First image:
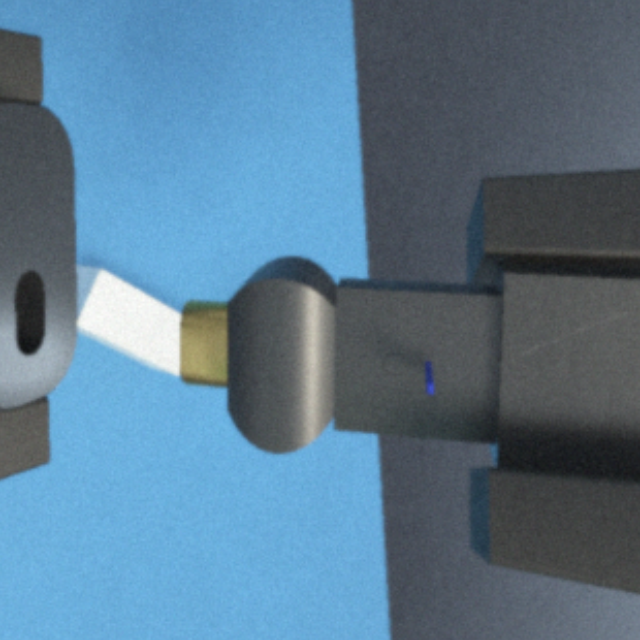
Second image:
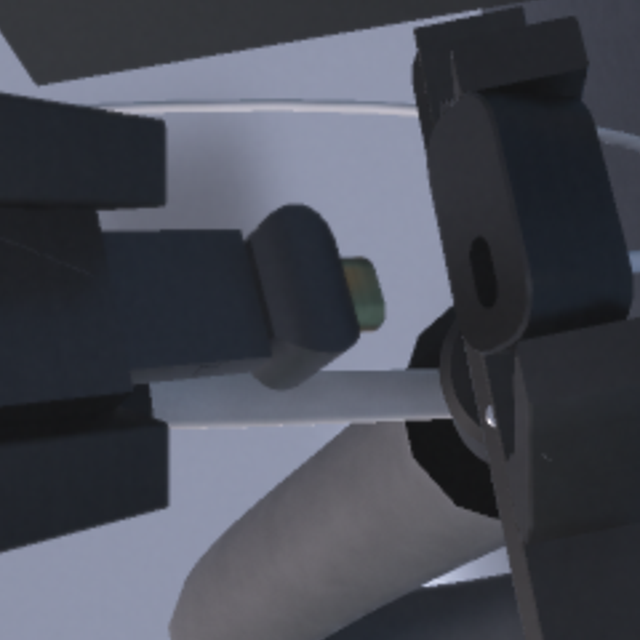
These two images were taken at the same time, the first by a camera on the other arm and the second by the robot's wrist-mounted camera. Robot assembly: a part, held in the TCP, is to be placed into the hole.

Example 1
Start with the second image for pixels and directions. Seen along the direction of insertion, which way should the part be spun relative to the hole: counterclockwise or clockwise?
It should be spun clockwise.
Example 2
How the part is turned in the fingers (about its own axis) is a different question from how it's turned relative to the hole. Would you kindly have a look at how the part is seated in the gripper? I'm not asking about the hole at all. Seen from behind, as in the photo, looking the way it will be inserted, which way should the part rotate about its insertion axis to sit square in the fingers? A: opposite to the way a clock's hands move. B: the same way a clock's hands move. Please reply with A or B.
B
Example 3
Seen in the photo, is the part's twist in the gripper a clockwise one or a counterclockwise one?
It's a counterclockwise twist.
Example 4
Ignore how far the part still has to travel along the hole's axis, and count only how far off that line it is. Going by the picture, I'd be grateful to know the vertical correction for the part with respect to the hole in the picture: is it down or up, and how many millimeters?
Up, 1.9 mm
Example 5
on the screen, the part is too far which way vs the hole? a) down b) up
a
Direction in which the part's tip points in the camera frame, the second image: [0.78, -0.03, 0.62]
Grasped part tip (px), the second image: (369, 293)
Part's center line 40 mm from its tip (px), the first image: (580, 369)
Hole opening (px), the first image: (30, 313)
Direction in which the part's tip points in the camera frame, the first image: [-0.98, -0.03, 0.19]
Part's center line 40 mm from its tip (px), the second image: (20, 312)
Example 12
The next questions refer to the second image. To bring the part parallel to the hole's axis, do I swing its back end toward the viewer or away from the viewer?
Away
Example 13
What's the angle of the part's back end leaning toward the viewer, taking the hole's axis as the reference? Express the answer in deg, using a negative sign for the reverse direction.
11
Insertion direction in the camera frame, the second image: [0.89, -0.04, 0.46]
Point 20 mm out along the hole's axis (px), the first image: (190, 321)
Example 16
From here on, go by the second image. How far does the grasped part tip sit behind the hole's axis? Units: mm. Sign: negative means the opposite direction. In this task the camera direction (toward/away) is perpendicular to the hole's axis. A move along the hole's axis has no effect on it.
-3.6
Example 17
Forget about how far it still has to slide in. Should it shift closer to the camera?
No
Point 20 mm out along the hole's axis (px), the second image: (341, 279)
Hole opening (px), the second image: (483, 272)
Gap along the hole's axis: 18.0 mm
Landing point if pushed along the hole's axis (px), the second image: (498, 285)
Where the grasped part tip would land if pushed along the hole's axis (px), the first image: (46, 333)
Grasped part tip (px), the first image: (185, 341)
